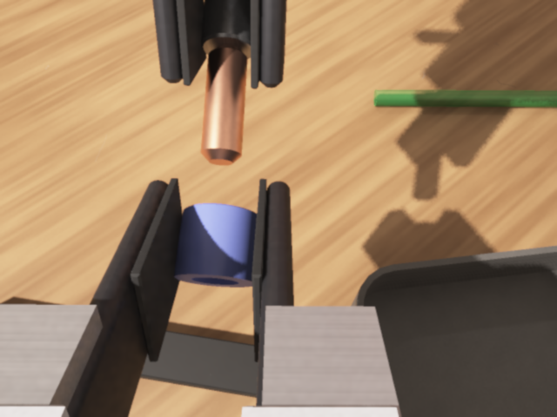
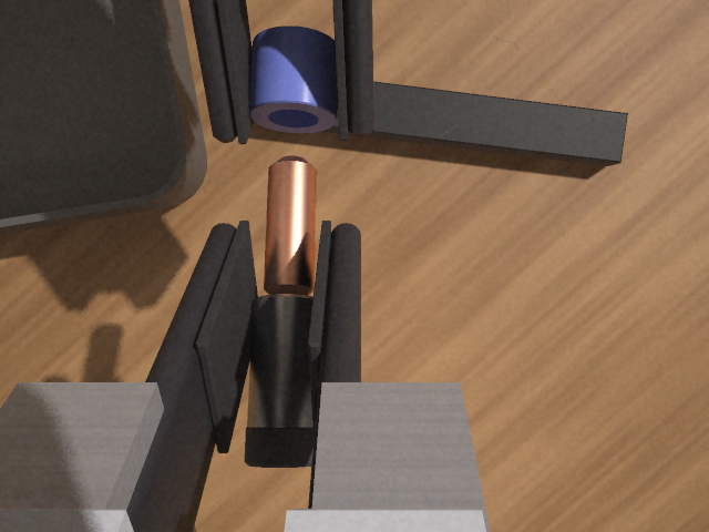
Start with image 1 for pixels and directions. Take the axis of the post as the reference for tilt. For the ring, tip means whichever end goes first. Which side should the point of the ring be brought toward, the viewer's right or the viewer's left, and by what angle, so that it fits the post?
The viewer's left, 3°

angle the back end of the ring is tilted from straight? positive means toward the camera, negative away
+7°

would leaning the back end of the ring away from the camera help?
yes

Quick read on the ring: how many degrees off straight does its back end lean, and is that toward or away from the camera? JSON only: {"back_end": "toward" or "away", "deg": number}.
{"back_end": "toward", "deg": 7}

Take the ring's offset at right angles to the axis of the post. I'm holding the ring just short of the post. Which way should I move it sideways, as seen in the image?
Left.

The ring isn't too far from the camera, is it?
Yes, it is.

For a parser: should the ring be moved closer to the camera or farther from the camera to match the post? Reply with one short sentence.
It should be moved closer to the camera.

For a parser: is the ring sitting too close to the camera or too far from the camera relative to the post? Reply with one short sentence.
It is too far from the camera.
